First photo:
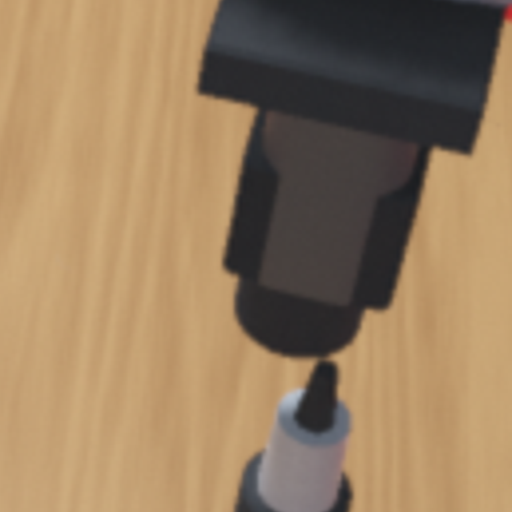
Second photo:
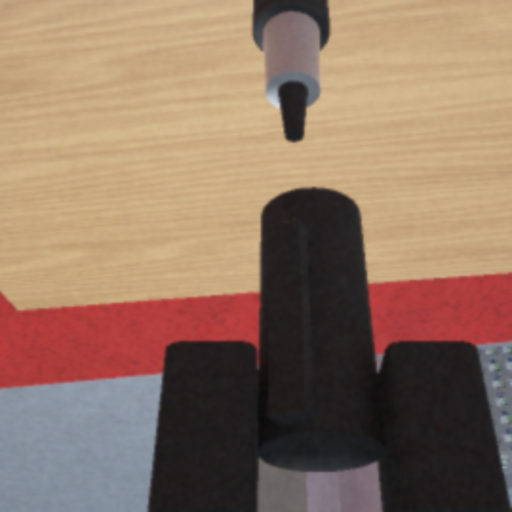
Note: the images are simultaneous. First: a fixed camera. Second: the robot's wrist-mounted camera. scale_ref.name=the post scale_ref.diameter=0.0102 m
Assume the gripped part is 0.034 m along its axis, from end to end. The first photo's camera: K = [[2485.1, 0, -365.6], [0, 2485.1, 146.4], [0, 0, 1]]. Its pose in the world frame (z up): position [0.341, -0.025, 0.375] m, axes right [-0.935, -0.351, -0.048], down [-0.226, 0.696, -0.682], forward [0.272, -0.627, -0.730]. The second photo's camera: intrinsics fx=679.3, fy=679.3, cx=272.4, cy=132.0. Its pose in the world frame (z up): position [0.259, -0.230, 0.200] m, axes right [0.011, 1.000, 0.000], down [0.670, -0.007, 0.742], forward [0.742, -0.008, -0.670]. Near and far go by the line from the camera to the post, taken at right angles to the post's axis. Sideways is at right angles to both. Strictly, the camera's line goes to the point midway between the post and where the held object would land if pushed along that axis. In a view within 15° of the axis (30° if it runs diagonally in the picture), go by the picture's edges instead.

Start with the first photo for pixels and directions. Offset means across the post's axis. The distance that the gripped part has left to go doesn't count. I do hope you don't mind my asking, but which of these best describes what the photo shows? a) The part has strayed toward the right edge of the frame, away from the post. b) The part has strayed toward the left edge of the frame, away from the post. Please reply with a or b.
b

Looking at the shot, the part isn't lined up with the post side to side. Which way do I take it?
Right
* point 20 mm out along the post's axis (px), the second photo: [297, 244]
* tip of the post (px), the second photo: [294, 135]
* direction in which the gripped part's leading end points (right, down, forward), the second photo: [0.00, -0.74, 0.67]
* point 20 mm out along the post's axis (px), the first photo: [353, 263]
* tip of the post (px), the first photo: [326, 369]
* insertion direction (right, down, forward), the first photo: [0.05, 0.68, 0.73]

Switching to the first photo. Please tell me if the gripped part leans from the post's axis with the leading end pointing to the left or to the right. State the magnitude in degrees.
0°

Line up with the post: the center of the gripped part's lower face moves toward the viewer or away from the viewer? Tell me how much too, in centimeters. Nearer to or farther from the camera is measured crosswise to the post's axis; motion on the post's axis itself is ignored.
0.23 cm away
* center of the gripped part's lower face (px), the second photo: [310, 216]
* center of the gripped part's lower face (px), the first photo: [297, 312]
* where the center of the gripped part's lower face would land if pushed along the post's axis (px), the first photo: [282, 372]
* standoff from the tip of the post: 1.18 cm
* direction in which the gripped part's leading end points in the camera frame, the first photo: [0.05, 0.68, 0.73]
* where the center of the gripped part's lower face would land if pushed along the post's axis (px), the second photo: [307, 156]
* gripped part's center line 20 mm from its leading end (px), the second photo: [316, 342]
